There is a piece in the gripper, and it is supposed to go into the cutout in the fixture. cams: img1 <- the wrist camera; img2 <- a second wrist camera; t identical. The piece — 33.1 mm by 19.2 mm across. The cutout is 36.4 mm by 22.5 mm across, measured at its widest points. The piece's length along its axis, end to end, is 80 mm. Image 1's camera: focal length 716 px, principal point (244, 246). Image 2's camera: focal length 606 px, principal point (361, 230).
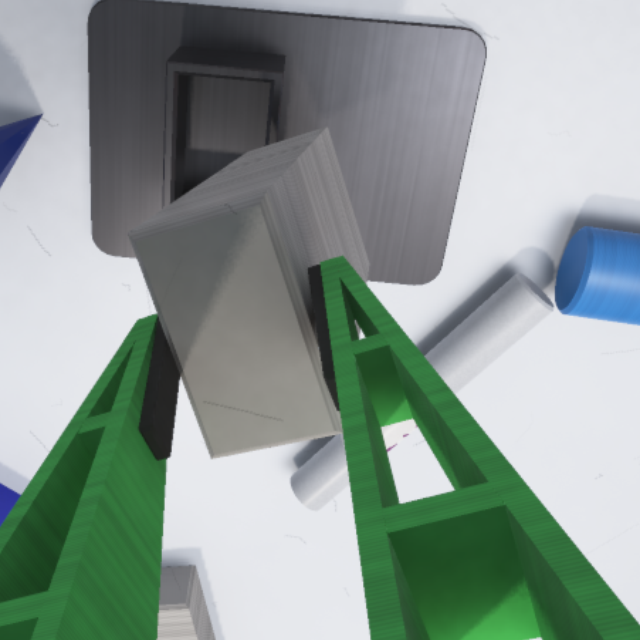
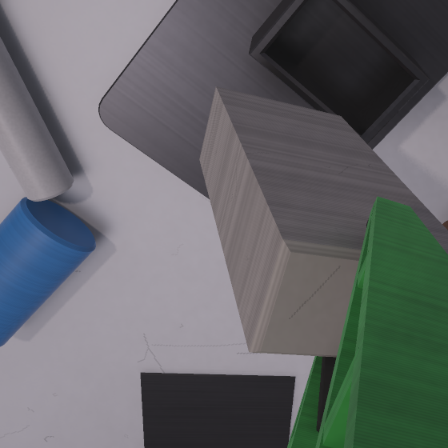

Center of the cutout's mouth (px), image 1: (219, 151)
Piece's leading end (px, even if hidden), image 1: (309, 206)
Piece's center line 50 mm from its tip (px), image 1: (274, 268)
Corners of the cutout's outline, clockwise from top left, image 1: (177, 75), (270, 83), (258, 222), (173, 214)
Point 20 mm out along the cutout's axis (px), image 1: (210, 178)
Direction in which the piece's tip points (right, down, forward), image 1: [0.20, -0.26, 0.94]
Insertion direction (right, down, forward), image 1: [0.07, -0.42, 0.91]
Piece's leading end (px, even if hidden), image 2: (270, 135)
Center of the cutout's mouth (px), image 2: (341, 67)
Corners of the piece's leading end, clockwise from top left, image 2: (219, 90), (334, 117), (316, 175), (204, 154)
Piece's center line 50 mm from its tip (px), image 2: (320, 222)
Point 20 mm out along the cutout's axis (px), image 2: (348, 87)
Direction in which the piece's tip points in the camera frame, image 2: [-0.32, -0.46, 0.83]
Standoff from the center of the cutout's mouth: 17 mm
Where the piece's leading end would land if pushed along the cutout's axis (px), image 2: (272, 114)
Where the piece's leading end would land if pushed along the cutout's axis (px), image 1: (308, 182)
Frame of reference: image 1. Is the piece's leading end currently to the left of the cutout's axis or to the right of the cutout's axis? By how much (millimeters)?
Right, 23 mm
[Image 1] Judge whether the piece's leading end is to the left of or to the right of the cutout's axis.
Right
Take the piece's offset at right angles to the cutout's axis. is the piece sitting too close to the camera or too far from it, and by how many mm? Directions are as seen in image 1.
too far from the camera, 5 mm
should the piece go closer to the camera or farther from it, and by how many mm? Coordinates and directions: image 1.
closer to the camera, 5 mm
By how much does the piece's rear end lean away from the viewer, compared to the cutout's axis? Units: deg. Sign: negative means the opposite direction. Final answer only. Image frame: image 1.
-8
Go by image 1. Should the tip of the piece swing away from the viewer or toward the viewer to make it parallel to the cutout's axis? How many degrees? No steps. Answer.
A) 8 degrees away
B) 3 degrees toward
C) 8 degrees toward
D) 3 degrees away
C
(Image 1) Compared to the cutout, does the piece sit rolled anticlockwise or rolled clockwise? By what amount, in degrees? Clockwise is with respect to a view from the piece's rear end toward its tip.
Anticlockwise, 24 degrees
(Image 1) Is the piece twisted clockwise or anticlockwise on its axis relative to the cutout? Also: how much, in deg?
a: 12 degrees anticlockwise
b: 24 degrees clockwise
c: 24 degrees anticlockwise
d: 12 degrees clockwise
c
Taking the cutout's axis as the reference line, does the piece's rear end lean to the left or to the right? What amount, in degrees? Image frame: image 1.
Left, 9 degrees
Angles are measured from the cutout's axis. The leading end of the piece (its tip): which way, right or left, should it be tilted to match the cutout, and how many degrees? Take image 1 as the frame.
Left, 9°
